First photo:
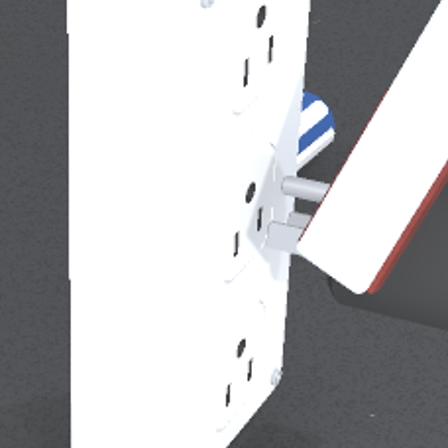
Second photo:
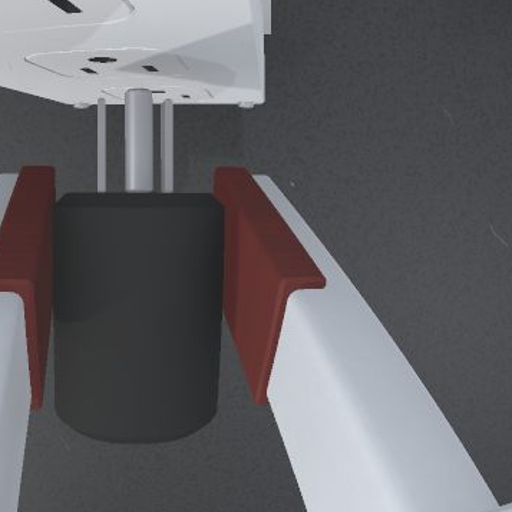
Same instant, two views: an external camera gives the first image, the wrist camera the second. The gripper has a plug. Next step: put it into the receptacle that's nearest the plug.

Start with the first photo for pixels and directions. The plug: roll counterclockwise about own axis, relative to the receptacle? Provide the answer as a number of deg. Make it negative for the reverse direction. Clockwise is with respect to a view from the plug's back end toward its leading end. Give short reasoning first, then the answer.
Across its leading end, its midline runs from (276, 240) to (285, 175)
Matched to the receptacle, that would run from (280, 237) to (281, 178)
So it's rolled about 18° clockwise
So: -18

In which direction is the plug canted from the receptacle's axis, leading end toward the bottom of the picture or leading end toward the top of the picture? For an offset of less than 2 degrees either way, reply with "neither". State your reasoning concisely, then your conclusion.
Leading end at (281, 208)
30 mm back along its center line: (397, 234)
If it were straight, that would be at (395, 242)
The difference has a component of 7.7 px toward the top of the picture
At about 4.29 px/mm, that's 7.7 / 4.29 = 1.8 mm
Its back end leans asin(1.8 / 30) = 3° that way, so its leading end points toward the bottom of the picture
So: down

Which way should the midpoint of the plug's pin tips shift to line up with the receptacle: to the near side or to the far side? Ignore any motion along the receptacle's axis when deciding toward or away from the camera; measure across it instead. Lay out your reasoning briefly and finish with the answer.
The first photo: leading end at (281, 208), receptacle at (249, 213)
The second photo: leading end at (136, 96), receptacle at (112, 65)
Let g be the gap along the axis, d the offset away from the first photo's camera, and s the offset downward in the first photo
s ≈ -3.4 mm
In the first photo it looks 7.0 mm out along the axis: 0.94 g + 0.35 d = 7.0
In the second photo it looks 4.5 mm across the axis (right is positive): 0.95 d - 0.31 s = 4.5
Solving: g = 6.1 mm, d = 3.6 mm
So: near side

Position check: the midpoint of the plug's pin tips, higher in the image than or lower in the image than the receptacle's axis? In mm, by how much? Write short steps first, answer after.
Leading end at (281, 208), receptacle at (249, 213)
Gap along the axis ≈ 6.1 mm
Pushed straight in, it lands at (258, 201)
Its miss has a component of 14.3 px toward the top of the picture
Scale that way ≈ 4.18 px/mm
Offset = 14.3 / 4.18 = 3.4 mm
So: 3.4 mm higher
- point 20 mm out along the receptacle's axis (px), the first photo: (324, 236)
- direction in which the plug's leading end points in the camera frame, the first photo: [-0.88, -0.26, 0.39]
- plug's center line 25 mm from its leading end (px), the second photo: (136, 230)
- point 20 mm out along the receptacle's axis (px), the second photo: (111, 169)
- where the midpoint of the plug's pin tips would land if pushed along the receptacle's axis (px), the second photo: (136, 63)

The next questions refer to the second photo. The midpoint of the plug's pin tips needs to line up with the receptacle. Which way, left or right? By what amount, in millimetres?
4.5 mm left
